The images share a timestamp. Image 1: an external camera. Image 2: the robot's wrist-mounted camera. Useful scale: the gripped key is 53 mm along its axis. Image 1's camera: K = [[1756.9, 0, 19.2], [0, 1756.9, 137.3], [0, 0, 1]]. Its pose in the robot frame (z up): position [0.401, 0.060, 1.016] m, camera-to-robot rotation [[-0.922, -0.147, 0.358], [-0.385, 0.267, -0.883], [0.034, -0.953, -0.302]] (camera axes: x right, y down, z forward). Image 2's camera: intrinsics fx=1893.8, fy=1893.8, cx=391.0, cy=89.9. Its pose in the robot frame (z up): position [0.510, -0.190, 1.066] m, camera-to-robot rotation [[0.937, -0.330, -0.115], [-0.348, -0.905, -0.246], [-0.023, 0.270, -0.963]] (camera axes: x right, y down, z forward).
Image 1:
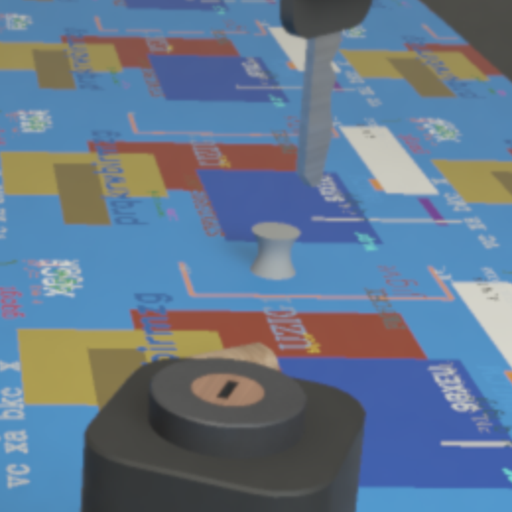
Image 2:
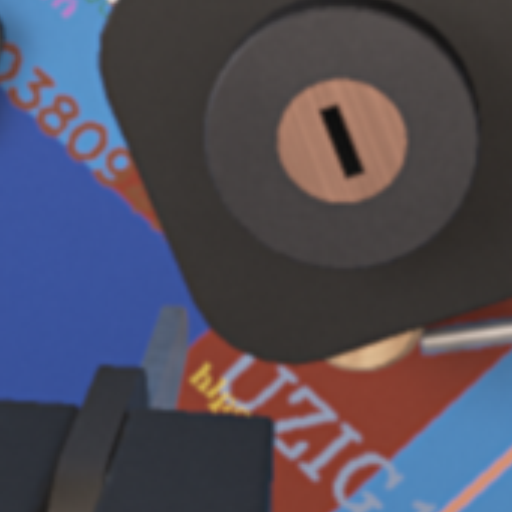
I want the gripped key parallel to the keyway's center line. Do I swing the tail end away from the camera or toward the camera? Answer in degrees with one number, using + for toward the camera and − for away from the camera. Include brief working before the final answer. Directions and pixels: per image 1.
If it were straight, the gripped key would be seen about 71° from end-on
It's seen about 71° from end-on
Its tail end leans 71 - 71 = 0°
=> 0

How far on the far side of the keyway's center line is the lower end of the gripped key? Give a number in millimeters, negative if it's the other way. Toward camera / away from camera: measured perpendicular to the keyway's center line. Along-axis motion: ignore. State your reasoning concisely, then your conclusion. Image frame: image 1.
Image 1: leading end at (312, 184), keyway at (227, 389)
Image 2: leading end at (177, 336), keyway at (342, 141)
Let g be the gap along the axis, d the offset away from image 1's camera, and s the offset to the right in image 1
s ≈ 12.6 mm
In image 1 it looks 38.8 mm out along the axis: 0.9 g + 0.43 d - 0.01 s = 38.8
In image 2 it looks -11.6 mm across the axis (right is positive): 0.68 d - 0.73 s = -11.6
Solving: g = 44.9 mm, d = -3.5 mm
=> -3.5

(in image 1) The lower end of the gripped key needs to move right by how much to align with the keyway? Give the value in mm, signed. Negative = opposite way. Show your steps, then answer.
Leading end at (312, 184), keyway at (227, 389)
Gap along the axis ≈ 44.7 mm
Pushed straight in, it lands at (292, 404)
Its miss has a component of 65.9 px right
Scale that way ≈ 5.22 px/mm
Offset = 65.9 / 5.22 = 12.6 mm
=> -12.6

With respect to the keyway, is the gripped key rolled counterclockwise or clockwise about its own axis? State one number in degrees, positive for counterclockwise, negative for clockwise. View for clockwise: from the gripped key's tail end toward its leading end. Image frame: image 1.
-24
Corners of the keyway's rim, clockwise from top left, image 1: (228, 380), (239, 382), (227, 399), (215, 397)
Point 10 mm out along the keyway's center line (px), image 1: (231, 342)
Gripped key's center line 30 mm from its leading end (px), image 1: (325, 26)
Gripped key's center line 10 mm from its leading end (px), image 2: (161, 383)
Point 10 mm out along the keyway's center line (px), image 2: (337, 169)
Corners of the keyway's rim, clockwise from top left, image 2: (318, 110), (338, 103), (365, 172), (345, 179)
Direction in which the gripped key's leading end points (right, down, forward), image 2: [0.02, -0.27, 0.96]
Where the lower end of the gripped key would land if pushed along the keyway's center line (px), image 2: (230, 176)

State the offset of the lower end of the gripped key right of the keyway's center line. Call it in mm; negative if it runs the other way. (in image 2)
-11.0

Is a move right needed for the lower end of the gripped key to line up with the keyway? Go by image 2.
Yes
